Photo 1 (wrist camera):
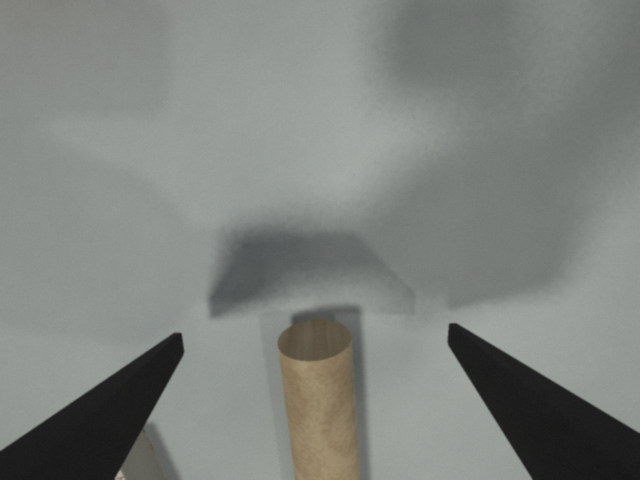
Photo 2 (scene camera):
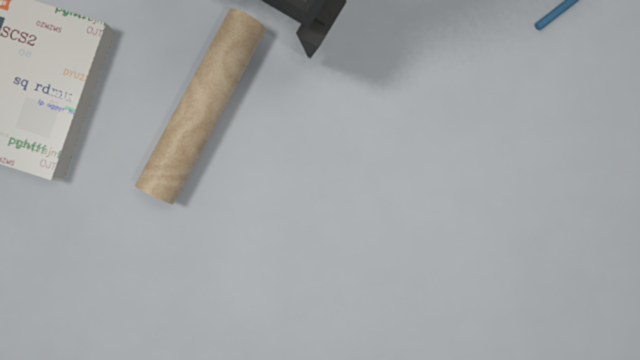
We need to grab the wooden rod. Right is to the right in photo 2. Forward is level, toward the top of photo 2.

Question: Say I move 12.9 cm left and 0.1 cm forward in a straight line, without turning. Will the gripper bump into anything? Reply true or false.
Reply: true
